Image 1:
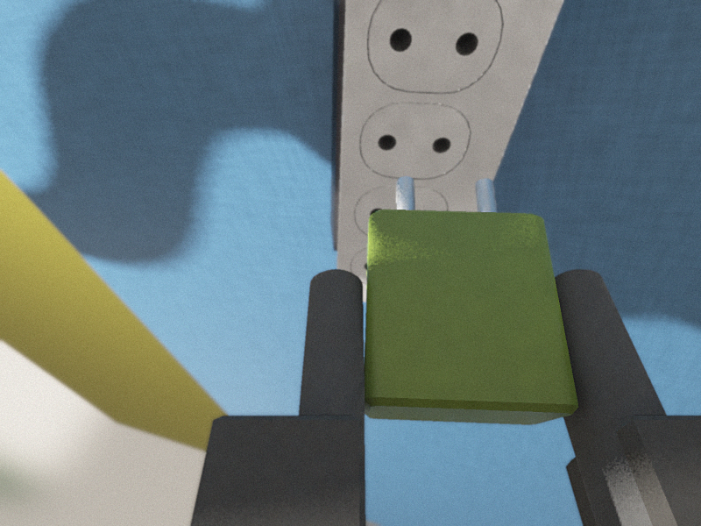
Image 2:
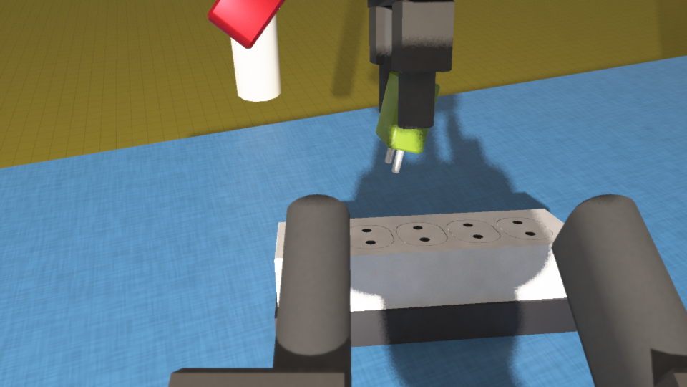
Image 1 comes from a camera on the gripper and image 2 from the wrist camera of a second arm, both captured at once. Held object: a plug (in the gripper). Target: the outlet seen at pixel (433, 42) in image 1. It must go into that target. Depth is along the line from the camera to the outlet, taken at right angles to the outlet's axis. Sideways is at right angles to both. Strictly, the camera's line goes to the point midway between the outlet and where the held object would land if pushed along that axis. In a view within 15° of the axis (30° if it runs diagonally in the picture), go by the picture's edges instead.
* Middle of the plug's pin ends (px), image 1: (444, 181)
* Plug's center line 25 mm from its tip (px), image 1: (450, 274)
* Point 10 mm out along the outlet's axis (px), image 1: (438, 58)
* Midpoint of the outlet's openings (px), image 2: (368, 236)
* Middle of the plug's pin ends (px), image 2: (391, 167)
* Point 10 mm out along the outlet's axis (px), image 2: (368, 221)
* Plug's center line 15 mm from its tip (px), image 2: (397, 143)
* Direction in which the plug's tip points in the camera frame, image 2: [-0.21, 0.93, 0.31]
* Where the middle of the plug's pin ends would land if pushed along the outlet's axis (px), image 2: (390, 234)
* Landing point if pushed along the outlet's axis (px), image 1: (425, 90)
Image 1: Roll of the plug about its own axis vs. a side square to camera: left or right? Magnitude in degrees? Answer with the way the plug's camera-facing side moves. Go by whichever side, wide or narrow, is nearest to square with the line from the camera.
13° right
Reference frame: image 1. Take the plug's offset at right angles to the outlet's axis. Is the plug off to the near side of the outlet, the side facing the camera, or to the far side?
far
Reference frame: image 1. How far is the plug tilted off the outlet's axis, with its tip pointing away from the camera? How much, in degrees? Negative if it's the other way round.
-12
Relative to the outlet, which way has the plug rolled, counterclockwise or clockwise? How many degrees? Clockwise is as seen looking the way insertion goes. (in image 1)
3° counterclockwise
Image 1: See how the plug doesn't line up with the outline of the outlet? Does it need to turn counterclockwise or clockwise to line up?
clockwise
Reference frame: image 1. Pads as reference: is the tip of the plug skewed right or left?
Right
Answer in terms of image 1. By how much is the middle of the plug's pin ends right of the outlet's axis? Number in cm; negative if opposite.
-0.54
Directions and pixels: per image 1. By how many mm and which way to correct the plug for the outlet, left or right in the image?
5.4 mm right
